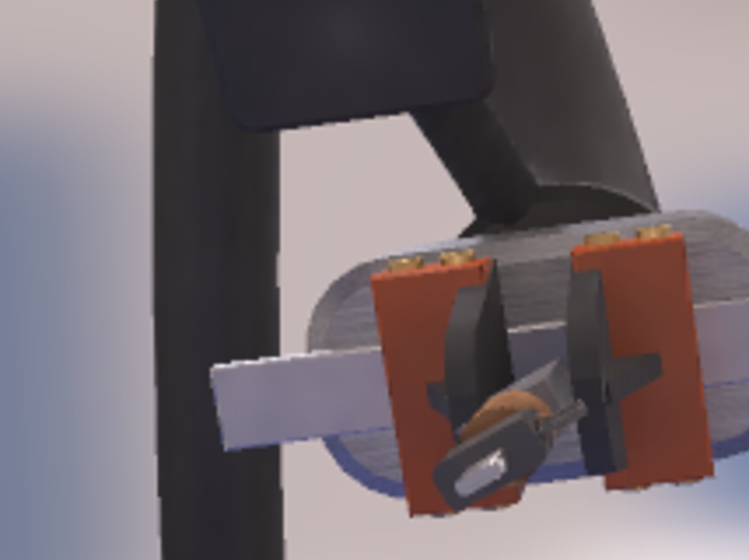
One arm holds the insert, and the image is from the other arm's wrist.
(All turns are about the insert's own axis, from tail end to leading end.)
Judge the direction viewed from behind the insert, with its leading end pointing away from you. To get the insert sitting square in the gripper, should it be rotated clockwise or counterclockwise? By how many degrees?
Counterclockwise, 22°

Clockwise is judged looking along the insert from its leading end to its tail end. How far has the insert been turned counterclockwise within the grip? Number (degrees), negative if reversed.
22

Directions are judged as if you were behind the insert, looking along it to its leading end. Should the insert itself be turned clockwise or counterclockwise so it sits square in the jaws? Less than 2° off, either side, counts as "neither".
Counterclockwise

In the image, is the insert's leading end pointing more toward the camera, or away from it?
Toward
